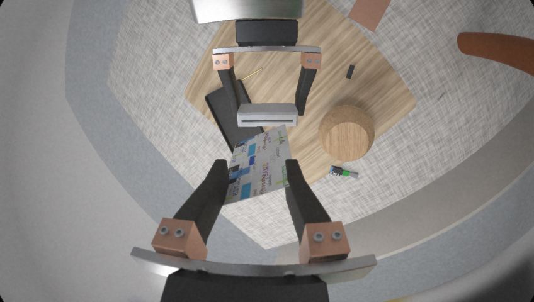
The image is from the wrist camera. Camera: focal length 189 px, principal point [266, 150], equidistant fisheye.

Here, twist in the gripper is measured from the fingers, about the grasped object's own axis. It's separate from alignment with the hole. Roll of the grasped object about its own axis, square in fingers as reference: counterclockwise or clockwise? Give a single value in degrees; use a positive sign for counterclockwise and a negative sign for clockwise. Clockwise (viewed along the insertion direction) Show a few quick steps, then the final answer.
Across its tip, its midline runs from [237, 143] to [283, 124]
Square in the fingers, that would run from [234, 134] to [285, 134]
So it's rolled about 23° counterclockwise
Answer: 23
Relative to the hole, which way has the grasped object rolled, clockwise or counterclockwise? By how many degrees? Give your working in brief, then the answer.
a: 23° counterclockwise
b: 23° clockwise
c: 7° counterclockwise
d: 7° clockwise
Across its tip, its midline runs from [237, 143] to [283, 124]
Matched to the hole, that would run from [234, 134] to [285, 134]
So it's rolled about 23° counterclockwise
Answer: a
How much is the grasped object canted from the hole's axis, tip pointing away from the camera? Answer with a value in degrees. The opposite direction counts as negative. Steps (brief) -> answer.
If it were straight, the grasped object would be seen about 26° from end-on
It's seen about 26° from end-on
Its back end leans 26 - 26 = 0°
Answer: 0
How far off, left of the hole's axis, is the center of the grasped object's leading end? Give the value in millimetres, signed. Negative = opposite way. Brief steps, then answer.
Tip at [259, 134], hole at [267, 120]
Gap along the axis ≈ 21.9 mm
Pushed straight in, it lands at [260, 125]
Its miss has a component of 6.5 px left
Scale that way ≈ 0.92 px/mm
Offset = 6.5 / 0.92 = 7.1 mm
Answer: 7.1
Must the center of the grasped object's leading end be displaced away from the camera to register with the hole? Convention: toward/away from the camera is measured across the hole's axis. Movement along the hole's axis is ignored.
no
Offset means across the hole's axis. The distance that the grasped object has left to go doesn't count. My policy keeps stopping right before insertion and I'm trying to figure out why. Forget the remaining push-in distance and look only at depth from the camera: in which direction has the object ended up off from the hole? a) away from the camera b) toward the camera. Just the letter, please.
a
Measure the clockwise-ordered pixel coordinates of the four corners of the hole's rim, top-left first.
[241, 120], [293, 119], [293, 121], [242, 122]
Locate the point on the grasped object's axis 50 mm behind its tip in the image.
[257, 163]
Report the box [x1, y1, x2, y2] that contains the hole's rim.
[241, 119, 293, 122]
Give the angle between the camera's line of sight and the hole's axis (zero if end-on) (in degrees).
22°
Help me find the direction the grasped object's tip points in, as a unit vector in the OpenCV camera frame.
[0.01, -0.52, 0.86]
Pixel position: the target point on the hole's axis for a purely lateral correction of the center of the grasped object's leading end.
[267, 129]
